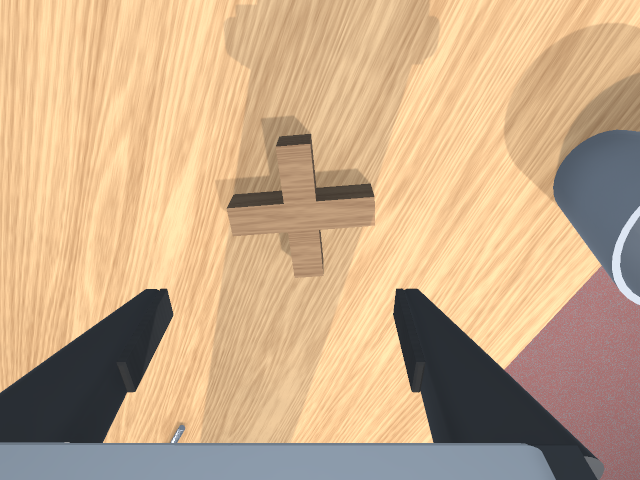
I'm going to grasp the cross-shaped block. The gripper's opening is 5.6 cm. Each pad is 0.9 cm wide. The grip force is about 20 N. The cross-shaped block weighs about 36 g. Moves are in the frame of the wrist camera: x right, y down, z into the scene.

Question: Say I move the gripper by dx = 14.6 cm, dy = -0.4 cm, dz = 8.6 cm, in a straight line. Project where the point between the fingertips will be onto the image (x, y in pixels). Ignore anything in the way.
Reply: (610, 263)

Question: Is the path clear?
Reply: Yes

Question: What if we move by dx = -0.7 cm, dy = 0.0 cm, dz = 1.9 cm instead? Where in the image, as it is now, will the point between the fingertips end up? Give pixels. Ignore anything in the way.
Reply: (266, 291)

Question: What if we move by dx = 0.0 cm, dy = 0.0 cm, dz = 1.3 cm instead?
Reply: (287, 293)

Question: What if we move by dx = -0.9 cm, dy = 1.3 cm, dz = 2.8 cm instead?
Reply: (264, 326)

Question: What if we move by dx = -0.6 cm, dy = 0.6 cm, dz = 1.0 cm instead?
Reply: (265, 316)

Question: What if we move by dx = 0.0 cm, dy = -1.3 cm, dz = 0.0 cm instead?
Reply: (282, 250)

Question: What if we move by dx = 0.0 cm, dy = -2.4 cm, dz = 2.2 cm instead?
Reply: (289, 210)

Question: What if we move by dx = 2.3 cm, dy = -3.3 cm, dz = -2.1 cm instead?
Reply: (388, 152)
